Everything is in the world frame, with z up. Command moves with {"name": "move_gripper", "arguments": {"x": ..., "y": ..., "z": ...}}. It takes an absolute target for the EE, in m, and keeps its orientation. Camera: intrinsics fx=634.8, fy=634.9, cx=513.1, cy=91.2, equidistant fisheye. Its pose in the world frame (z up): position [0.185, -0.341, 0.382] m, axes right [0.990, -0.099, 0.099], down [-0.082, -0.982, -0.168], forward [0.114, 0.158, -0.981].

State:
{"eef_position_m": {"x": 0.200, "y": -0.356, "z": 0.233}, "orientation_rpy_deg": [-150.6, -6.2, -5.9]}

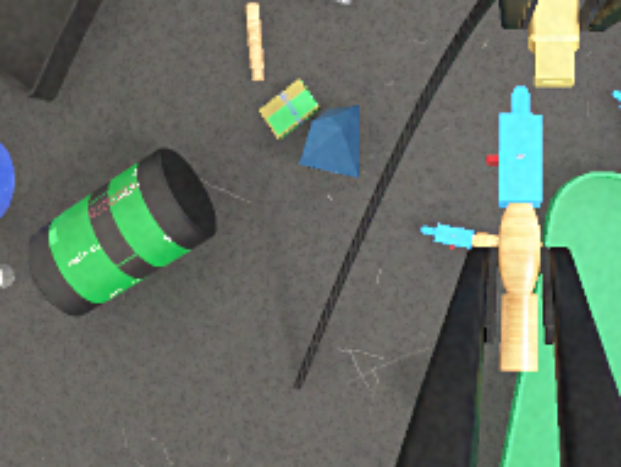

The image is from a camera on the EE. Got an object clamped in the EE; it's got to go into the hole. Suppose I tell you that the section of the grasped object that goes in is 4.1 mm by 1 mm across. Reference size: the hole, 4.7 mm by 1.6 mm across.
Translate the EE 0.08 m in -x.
{"name": "move_gripper", "arguments": {"x": 0.120, "y": -0.356, "z": 0.233}}
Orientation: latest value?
[-150.6, -6.2, -5.9]
